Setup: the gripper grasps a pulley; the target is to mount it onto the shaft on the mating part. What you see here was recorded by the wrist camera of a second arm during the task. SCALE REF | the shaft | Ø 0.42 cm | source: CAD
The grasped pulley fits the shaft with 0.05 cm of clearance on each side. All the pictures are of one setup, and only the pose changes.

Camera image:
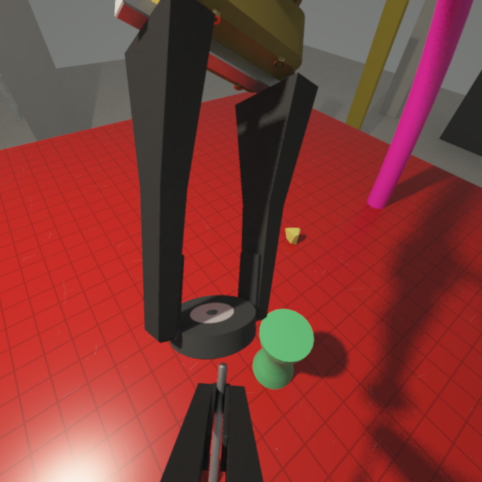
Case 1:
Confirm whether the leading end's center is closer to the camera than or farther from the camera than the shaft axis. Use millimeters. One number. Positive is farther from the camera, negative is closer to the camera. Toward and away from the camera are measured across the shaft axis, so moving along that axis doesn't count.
-1.7

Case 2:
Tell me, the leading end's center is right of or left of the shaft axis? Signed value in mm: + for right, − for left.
-5.5

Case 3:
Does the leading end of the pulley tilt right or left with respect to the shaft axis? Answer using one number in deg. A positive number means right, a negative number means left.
8
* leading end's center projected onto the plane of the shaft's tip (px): (210, 365)
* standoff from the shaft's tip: 14.4 mm

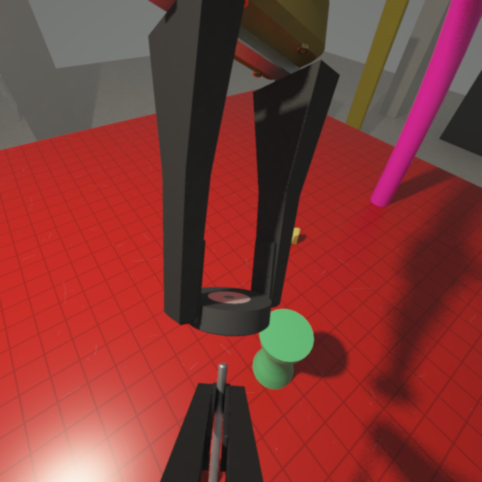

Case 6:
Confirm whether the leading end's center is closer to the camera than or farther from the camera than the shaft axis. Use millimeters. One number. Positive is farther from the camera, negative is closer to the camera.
0.0

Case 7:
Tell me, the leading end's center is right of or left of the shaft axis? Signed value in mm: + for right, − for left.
0.0

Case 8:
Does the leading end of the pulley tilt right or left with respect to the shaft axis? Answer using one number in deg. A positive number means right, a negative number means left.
0
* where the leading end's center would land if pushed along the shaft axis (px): (223, 363)
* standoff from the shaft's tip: 20.6 mm

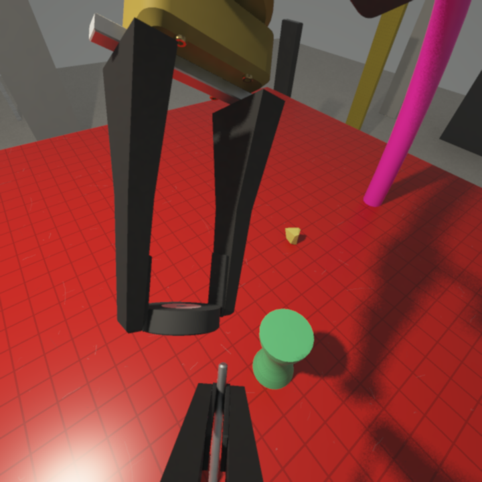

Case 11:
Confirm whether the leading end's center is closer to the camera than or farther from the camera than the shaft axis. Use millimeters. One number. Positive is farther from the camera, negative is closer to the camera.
11.2

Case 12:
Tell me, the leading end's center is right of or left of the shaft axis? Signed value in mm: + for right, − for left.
-21.4

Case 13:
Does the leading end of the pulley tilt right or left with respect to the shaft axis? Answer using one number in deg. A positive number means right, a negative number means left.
2
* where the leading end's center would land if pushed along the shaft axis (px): (178, 350)
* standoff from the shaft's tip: 11.5 mm

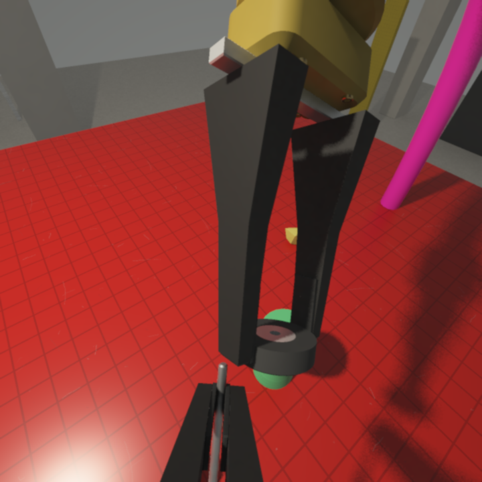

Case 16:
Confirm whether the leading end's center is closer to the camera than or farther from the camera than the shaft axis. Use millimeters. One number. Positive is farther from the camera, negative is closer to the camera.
6.4

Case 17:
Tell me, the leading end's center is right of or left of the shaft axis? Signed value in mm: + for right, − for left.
22.4

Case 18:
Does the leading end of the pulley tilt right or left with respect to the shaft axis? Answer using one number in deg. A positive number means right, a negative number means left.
0
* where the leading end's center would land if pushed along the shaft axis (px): (272, 362)
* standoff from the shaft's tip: 4.2 mm

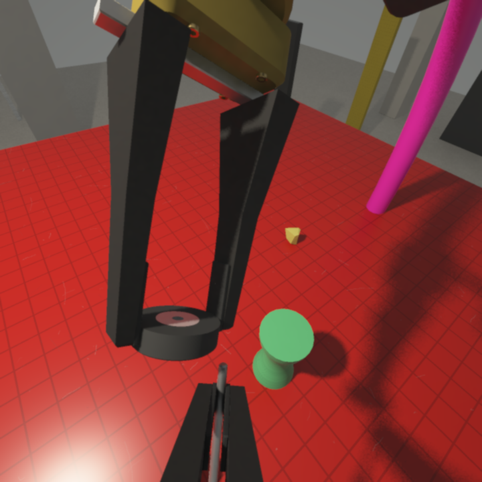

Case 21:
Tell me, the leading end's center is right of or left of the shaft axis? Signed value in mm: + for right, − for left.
-22.4

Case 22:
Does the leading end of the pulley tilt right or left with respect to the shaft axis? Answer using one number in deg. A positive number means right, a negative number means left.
-3
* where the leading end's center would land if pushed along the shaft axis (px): (173, 361)
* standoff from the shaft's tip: 9.4 mm

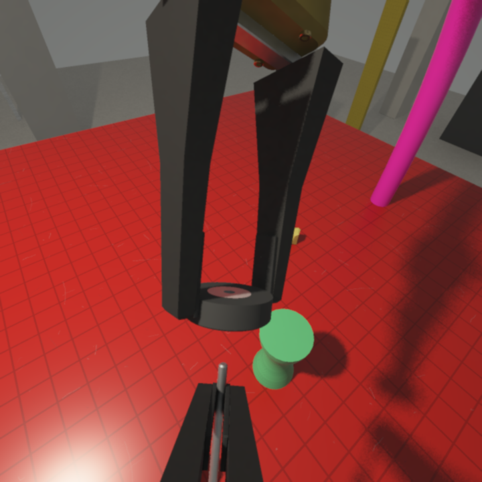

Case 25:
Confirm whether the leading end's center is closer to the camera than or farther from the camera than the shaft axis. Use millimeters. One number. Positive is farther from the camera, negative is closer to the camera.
-3.3

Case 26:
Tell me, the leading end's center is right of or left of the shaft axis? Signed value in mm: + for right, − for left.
-0.1

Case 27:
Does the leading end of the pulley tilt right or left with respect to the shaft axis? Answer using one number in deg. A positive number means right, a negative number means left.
0
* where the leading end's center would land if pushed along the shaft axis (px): (222, 367)
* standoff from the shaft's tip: 23.8 mm

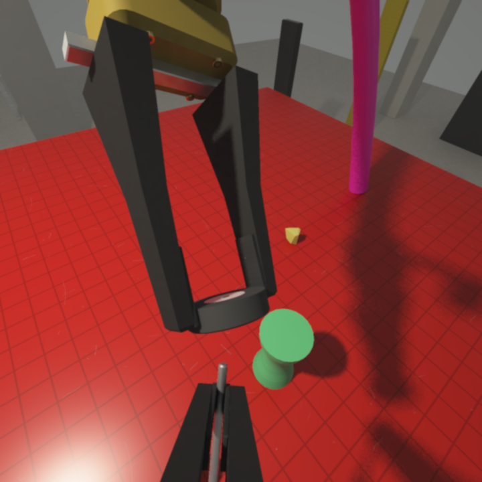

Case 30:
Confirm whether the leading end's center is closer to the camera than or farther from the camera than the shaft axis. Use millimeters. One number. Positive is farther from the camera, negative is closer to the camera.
0.9

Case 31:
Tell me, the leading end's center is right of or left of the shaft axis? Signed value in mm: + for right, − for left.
1.1

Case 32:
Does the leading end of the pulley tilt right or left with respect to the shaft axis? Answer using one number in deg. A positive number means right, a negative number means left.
18
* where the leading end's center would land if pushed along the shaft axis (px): (225, 363)
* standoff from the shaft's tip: 20.5 mm

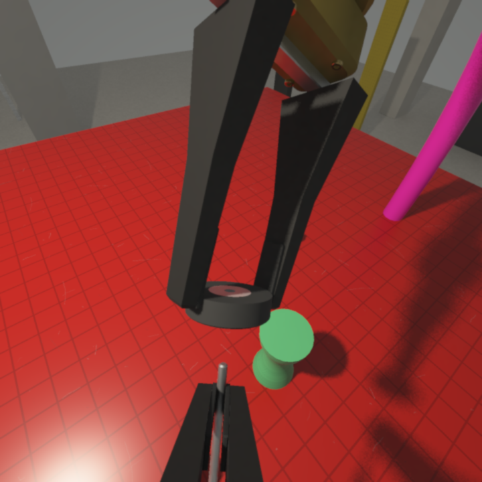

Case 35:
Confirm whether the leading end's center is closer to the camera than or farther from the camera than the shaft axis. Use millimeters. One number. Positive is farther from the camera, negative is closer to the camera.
0.0

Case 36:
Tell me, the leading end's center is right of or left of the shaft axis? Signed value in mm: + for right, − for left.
0.0

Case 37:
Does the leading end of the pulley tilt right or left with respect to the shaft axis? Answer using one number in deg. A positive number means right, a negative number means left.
0
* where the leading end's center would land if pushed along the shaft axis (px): (223, 363)
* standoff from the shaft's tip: 23.5 mm
